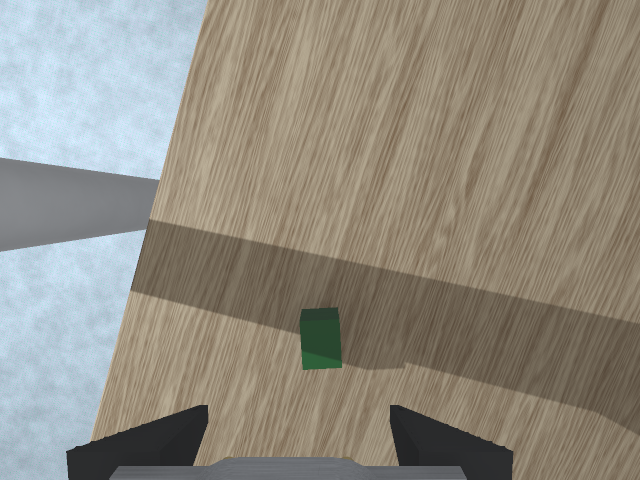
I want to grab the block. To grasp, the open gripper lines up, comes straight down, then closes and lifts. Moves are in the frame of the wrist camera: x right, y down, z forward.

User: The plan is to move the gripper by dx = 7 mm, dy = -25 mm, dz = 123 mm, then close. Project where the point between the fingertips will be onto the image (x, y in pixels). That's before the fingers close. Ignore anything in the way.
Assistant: (317, 305)

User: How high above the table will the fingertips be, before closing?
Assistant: 9 mm

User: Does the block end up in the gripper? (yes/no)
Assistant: yes
